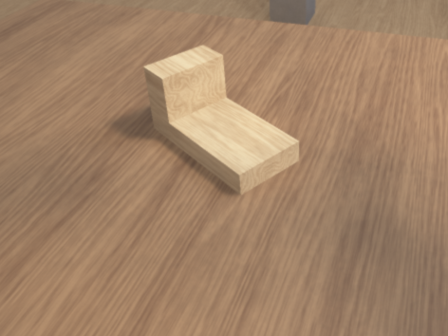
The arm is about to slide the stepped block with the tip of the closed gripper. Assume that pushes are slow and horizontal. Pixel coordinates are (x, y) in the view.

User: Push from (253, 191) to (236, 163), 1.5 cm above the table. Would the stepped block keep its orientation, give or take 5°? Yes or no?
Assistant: Yes

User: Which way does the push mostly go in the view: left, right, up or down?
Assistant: up
